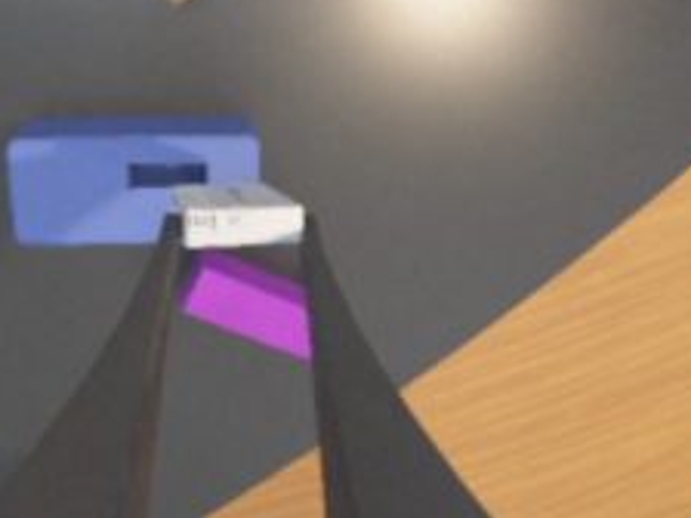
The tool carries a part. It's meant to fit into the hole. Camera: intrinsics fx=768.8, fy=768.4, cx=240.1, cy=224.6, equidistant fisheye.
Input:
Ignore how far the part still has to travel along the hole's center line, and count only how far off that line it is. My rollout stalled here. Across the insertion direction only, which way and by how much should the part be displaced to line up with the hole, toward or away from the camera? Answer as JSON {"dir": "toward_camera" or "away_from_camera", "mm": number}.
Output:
{"dir": "away_from_camera", "mm": 5}

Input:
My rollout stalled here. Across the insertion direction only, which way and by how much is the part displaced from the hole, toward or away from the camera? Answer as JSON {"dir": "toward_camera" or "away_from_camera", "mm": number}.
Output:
{"dir": "toward_camera", "mm": 5}

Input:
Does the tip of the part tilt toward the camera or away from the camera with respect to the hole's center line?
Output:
away

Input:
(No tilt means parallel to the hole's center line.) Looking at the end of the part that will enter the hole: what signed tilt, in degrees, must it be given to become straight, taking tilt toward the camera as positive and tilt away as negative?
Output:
11°

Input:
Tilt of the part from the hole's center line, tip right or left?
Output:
left

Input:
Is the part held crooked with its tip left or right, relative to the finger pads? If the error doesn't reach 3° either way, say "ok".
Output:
left

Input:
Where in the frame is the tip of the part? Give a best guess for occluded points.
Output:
(216, 198)

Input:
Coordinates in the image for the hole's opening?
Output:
(167, 175)

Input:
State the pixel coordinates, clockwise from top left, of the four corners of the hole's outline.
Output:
(127, 163), (208, 162), (208, 187), (128, 188)

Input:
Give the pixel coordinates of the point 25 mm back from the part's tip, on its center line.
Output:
(228, 210)

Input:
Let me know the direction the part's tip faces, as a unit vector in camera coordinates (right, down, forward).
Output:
[-0.16, -0.16, 0.97]

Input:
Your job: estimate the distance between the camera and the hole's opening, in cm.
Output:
26.8 cm

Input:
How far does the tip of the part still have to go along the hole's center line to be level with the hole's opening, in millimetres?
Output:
Hard to tell from this far: probably 17 to 45 mm. A closer look would settle it.

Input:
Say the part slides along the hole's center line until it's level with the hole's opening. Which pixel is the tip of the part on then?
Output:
(213, 163)
